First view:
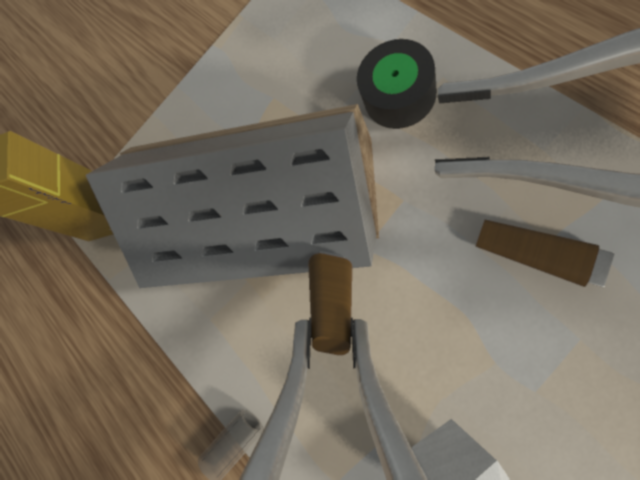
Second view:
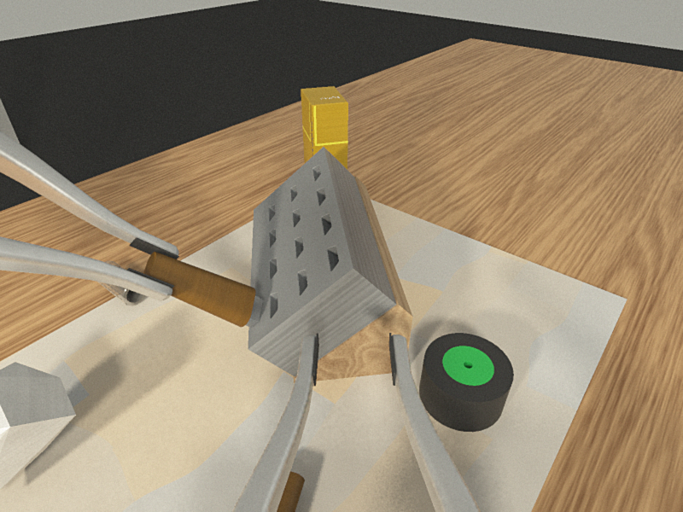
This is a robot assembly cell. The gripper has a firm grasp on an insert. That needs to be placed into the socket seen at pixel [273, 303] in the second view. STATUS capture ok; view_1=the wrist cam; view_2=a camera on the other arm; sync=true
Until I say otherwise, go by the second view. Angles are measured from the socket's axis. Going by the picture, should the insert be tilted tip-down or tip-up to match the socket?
tip-down
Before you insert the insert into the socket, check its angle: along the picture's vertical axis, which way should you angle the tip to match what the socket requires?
Down
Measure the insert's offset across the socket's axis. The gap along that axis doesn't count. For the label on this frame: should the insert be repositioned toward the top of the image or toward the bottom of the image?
Top
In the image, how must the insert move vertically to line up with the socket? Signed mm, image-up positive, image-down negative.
+7.0 mm
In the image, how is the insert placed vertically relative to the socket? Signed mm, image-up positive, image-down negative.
-7.0 mm
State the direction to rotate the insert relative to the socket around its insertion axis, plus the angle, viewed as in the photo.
counterclockwise, 27.2°
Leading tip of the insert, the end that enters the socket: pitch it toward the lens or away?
Toward the lens
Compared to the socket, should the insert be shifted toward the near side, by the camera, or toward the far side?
Toward the near side, 5.6 mm.
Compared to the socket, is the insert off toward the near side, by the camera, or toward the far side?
Toward the far side, 5.6 mm.
